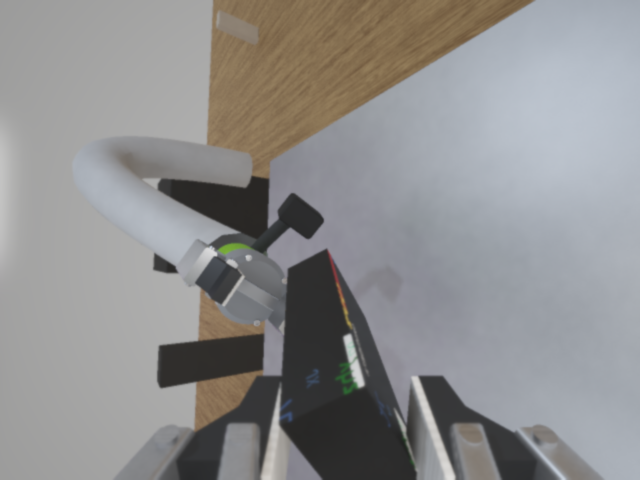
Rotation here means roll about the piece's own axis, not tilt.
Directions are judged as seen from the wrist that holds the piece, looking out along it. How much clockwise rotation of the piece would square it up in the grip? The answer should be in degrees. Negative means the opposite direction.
27

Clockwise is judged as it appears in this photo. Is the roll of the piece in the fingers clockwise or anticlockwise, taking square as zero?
anticlockwise
